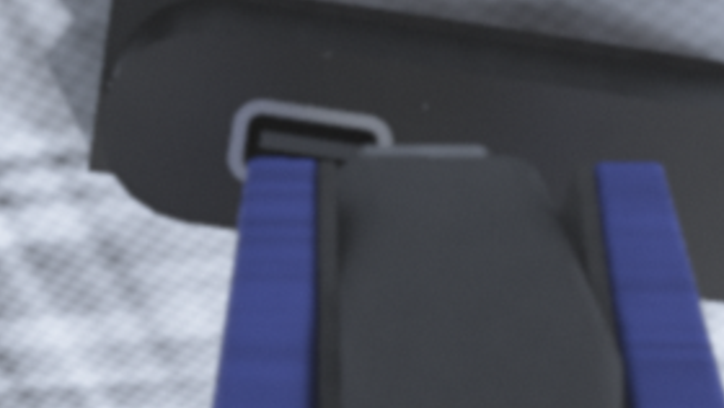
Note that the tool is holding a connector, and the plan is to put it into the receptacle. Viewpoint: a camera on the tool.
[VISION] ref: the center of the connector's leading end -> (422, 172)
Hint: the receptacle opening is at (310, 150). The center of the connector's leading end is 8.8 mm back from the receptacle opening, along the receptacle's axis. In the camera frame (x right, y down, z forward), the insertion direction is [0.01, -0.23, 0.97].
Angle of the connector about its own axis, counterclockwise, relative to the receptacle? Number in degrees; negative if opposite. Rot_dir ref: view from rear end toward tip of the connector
+8.5
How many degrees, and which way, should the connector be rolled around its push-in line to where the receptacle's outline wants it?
8.5° clockwise.
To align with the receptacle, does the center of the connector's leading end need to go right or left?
Left
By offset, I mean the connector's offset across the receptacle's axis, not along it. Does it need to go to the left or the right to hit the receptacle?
left
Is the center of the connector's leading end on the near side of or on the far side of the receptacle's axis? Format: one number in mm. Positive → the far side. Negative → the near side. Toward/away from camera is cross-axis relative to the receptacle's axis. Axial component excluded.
0
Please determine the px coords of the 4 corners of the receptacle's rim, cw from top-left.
(248, 110), (381, 130), (370, 189), (239, 170)
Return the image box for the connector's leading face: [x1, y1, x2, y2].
[354, 144, 490, 200]
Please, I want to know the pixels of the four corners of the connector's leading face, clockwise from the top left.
(355, 144), (490, 145), (488, 200), (354, 199)
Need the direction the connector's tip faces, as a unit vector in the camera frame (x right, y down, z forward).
[0.00, -0.24, 0.97]
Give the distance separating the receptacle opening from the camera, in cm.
12.4 cm
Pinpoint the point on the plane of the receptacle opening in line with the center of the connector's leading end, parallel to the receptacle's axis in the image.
(412, 130)
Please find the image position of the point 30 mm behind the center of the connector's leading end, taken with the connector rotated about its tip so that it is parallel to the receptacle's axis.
(471, 377)
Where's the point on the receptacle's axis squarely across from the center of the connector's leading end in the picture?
(312, 193)
